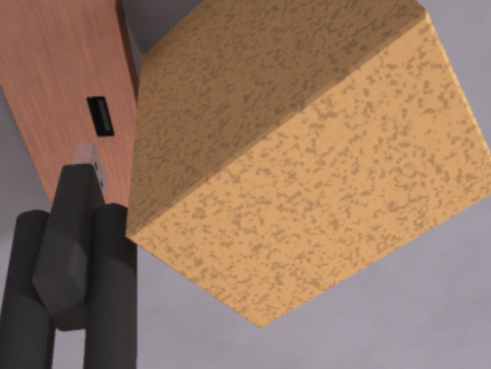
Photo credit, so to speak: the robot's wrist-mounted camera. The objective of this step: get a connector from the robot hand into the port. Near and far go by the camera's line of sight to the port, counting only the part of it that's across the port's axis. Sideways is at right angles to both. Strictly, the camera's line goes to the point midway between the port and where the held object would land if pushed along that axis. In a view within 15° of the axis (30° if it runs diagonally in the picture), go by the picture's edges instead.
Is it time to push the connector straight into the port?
Yes. It's lined up and straight, so push it straight in.
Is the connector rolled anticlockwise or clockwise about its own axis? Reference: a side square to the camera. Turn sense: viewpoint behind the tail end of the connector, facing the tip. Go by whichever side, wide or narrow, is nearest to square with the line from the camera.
anticlockwise
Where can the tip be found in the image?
(92, 163)
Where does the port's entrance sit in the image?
(100, 117)
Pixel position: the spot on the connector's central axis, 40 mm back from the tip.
(70, 274)
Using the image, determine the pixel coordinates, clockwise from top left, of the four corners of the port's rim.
(85, 96), (104, 95), (115, 136), (97, 137)
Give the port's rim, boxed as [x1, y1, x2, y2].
[85, 95, 115, 137]
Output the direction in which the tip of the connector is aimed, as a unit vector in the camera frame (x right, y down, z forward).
[-0.17, -0.71, 0.68]
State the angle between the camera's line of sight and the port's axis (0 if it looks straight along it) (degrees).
30°
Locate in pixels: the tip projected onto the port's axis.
(92, 163)
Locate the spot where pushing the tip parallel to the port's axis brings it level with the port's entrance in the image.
(100, 117)
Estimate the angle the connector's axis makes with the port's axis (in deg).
0°
